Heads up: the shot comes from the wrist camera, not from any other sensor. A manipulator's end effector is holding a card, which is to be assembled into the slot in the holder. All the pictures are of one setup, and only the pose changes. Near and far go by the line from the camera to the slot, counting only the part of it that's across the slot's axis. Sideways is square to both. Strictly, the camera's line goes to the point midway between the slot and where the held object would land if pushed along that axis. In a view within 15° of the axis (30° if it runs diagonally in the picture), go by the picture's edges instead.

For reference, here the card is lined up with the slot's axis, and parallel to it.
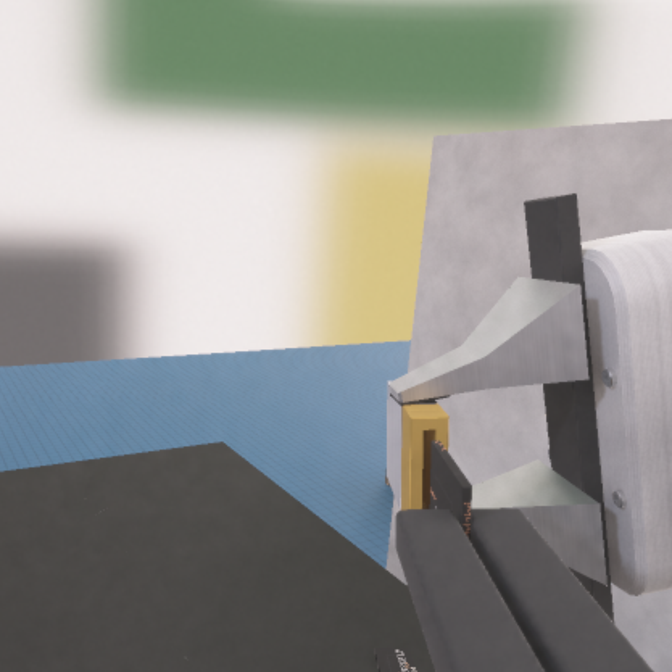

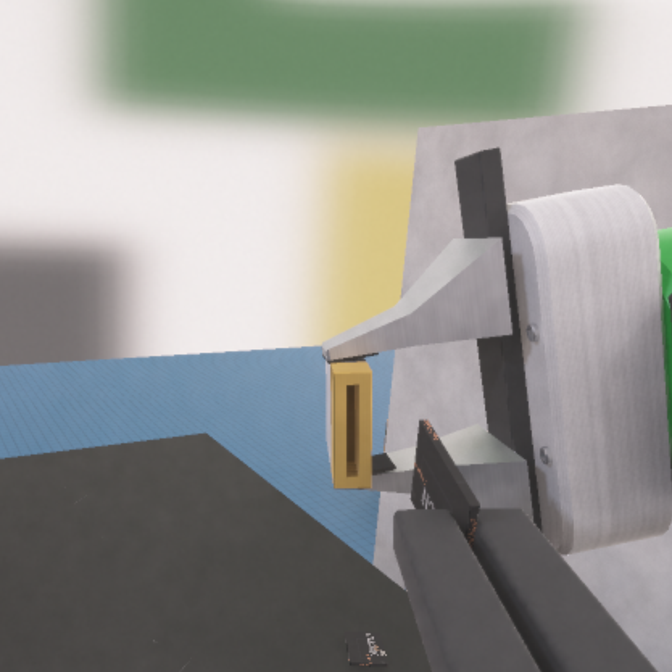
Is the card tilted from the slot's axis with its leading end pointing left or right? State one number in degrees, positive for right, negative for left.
-2
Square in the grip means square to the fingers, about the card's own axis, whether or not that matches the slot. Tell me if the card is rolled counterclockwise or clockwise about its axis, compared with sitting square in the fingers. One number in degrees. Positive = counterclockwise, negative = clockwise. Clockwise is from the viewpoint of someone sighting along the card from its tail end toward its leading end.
-1
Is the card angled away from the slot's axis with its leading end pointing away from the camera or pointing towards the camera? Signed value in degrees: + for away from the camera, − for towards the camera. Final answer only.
-20
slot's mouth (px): (352, 431)
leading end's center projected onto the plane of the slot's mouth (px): (411, 447)
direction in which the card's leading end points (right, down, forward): [-0.14, -0.49, 0.86]
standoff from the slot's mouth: 10.2 mm

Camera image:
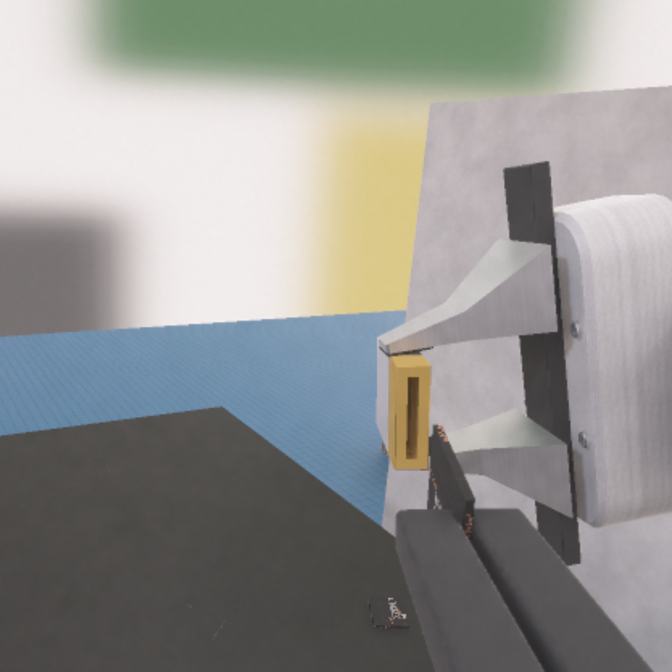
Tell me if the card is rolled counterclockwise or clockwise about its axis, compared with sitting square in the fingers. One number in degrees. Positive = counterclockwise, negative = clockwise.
0
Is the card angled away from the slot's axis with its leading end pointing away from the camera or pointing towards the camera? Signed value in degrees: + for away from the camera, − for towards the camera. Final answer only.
-9
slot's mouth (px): (412, 418)
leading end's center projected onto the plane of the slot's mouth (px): (413, 428)
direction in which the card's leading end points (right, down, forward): [0.01, -0.41, 0.91]
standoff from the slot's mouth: 30.2 mm

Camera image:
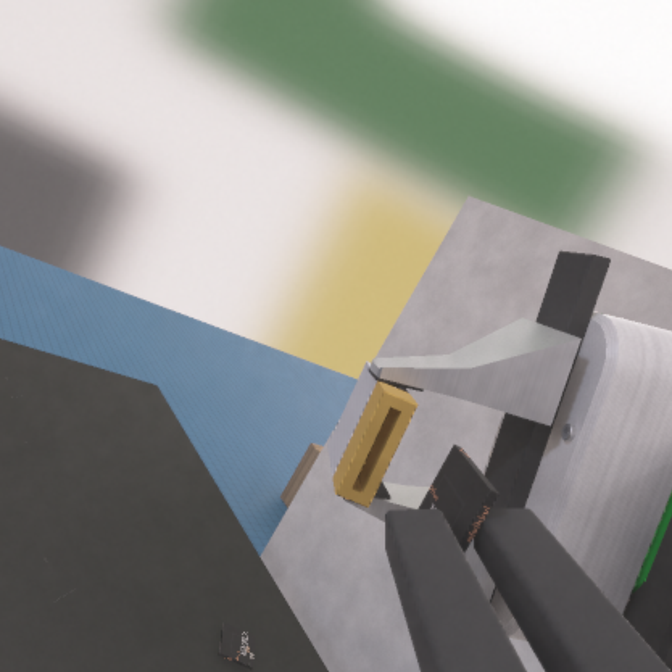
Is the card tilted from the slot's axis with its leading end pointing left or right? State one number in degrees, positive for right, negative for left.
0
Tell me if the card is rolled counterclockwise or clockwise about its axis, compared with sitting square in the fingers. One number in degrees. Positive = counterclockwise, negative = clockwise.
-27
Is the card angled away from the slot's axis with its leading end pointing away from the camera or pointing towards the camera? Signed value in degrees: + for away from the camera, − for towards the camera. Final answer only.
0
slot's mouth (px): (376, 450)
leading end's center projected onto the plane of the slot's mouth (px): (425, 469)
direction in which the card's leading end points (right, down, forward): [0.02, -0.20, 0.98]
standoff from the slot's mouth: 13.1 mm

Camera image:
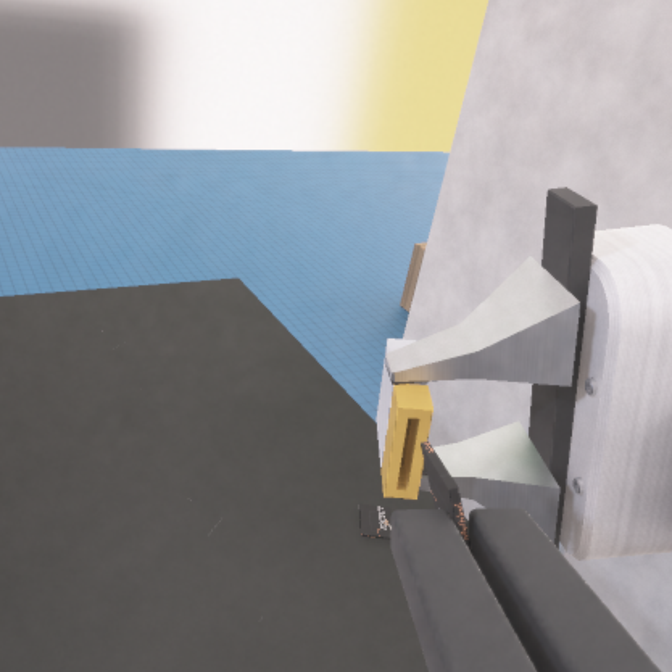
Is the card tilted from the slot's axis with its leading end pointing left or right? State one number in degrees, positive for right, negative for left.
-7
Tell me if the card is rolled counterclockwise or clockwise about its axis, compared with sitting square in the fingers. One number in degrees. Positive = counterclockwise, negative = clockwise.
+13
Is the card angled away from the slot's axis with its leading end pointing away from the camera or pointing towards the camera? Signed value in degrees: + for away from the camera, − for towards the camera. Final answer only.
+15
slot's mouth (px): (407, 455)
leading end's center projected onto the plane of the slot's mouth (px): (423, 434)
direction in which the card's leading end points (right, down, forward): [0.03, -0.21, 0.98]
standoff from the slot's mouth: 23.9 mm

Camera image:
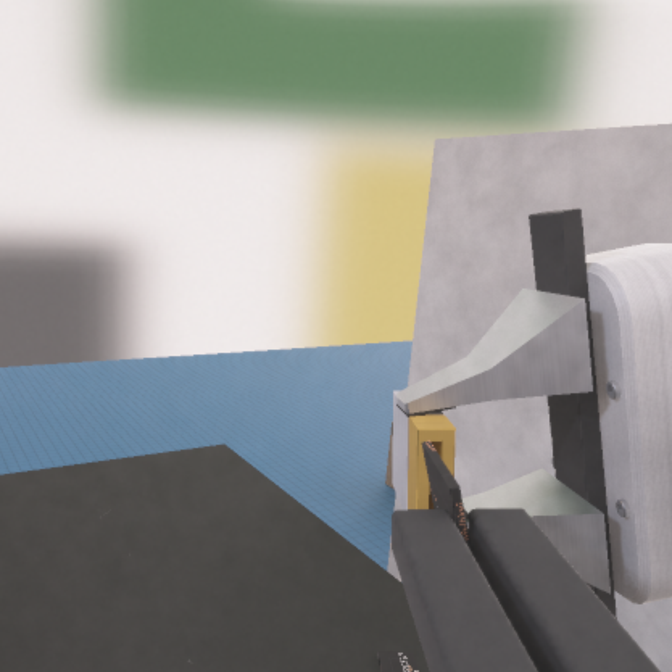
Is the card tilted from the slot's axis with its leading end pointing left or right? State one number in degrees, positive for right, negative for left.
0
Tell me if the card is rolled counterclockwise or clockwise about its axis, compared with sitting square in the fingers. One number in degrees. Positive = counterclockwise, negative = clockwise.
+12
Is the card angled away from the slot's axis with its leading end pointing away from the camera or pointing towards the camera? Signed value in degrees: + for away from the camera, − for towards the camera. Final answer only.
0
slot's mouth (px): (435, 486)
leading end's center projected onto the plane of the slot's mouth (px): (426, 473)
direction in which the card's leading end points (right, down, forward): [0.03, -0.21, 0.98]
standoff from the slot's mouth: 9.4 mm

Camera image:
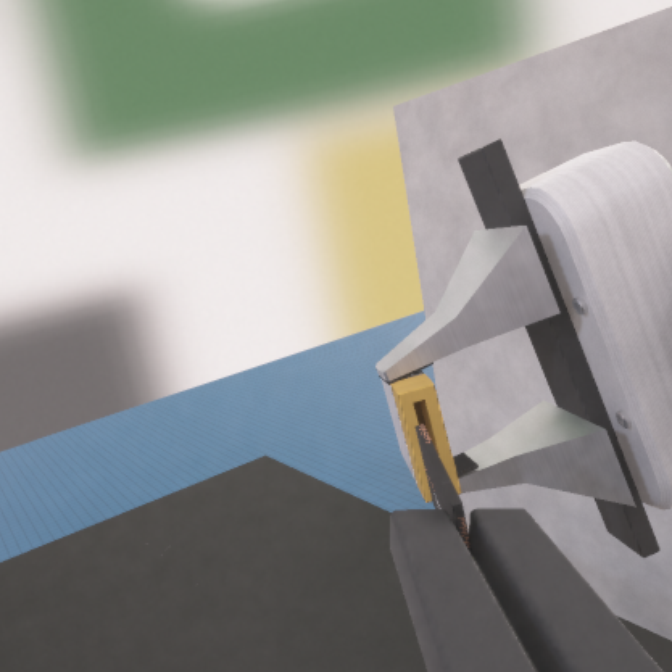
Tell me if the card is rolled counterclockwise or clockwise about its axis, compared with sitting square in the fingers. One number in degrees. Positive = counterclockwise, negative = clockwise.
+15
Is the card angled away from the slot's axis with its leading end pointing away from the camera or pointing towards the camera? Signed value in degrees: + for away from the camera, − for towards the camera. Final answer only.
-14
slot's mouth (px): (430, 444)
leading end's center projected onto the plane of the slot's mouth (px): (418, 448)
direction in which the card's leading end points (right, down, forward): [-0.05, -0.43, 0.90]
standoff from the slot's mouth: 13.1 mm

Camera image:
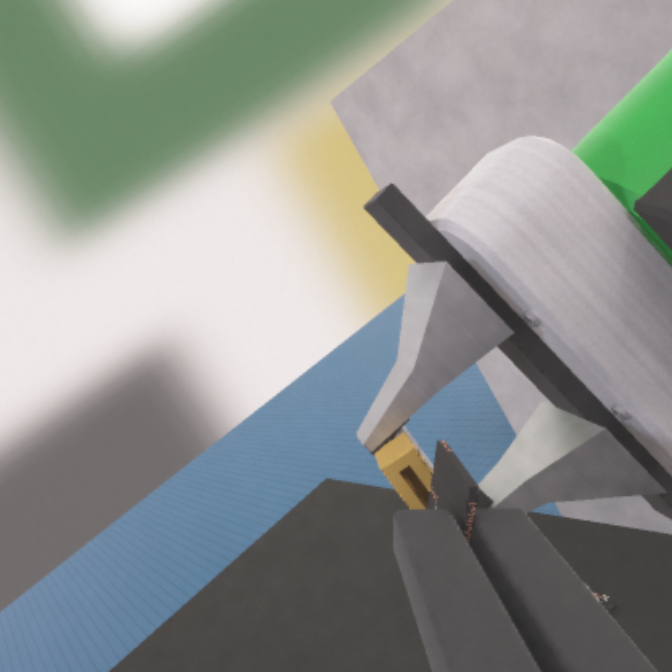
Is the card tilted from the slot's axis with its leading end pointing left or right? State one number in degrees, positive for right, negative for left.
0
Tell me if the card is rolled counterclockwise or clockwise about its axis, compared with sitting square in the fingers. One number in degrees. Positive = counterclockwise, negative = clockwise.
-7
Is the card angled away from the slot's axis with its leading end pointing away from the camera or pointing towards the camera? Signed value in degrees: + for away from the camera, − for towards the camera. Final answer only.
0
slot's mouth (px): (431, 506)
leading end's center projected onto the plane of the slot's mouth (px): (433, 484)
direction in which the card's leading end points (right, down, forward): [0.03, -0.21, 0.98]
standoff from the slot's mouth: 1.2 mm
